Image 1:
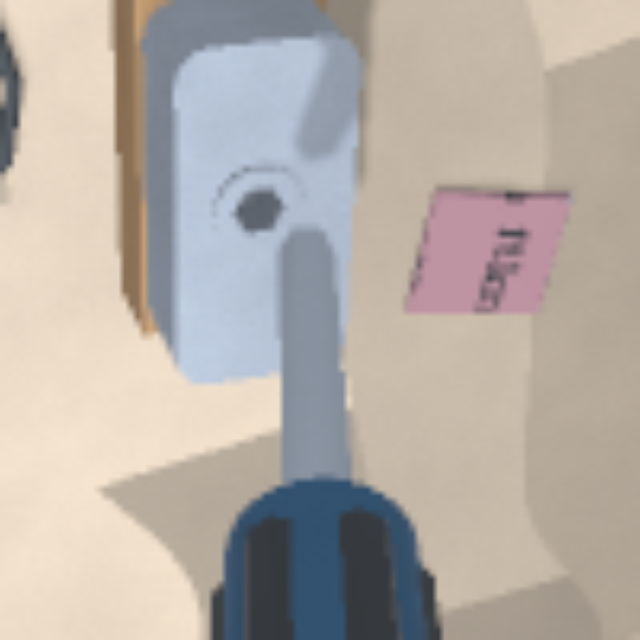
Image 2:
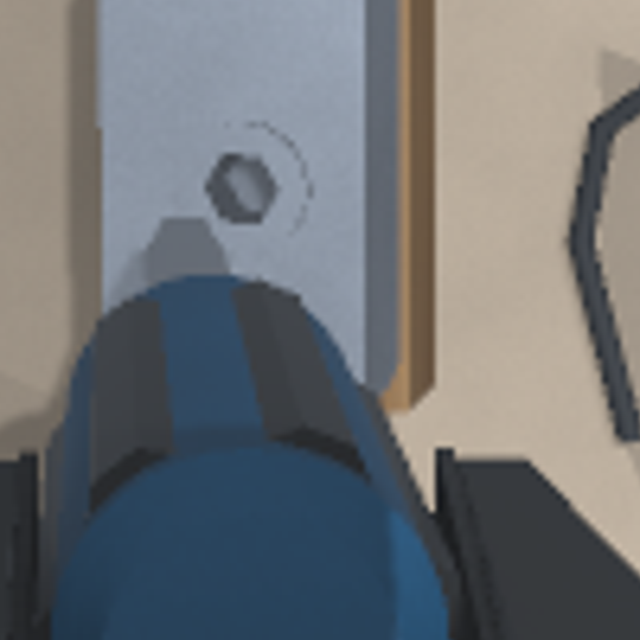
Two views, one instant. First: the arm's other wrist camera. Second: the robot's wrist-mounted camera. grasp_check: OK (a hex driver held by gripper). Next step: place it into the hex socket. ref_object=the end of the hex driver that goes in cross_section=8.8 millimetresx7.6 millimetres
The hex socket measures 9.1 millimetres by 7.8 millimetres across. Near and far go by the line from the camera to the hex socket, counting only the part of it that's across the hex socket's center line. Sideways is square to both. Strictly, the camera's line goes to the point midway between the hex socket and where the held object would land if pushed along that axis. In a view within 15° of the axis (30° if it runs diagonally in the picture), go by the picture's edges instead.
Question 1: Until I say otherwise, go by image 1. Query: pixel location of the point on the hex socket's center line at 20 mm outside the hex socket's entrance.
(296, 266)

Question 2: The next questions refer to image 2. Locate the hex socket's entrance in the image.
(241, 188)

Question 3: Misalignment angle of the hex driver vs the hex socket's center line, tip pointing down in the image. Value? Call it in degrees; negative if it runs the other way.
-9

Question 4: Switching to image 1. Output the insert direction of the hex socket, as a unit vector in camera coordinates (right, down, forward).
[-0.27, -0.56, 0.79]

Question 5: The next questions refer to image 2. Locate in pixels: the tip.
(183, 252)

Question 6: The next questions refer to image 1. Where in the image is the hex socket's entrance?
(259, 210)

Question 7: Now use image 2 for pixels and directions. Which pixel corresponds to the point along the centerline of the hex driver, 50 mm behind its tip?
(199, 346)

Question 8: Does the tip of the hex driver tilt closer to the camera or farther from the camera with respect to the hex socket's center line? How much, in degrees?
Farther, 14 degrees

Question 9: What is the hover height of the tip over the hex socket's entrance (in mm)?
21.8 mm

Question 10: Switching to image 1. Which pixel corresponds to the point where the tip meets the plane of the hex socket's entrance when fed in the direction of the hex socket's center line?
(264, 187)

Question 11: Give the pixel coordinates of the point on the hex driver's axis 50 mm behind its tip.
(315, 426)

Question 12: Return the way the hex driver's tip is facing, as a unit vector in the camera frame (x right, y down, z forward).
[0.02, -0.57, 0.82]

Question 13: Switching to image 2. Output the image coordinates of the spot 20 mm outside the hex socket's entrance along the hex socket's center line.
(196, 213)

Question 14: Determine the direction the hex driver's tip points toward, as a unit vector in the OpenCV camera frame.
[0.03, -0.09, 1.00]

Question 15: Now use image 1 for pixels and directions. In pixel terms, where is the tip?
(306, 248)

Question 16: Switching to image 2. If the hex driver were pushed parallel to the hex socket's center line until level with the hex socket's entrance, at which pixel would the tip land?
(233, 223)

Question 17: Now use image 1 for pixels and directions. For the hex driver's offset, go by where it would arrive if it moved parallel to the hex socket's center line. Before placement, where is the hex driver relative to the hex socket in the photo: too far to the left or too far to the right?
It's too far to the right.
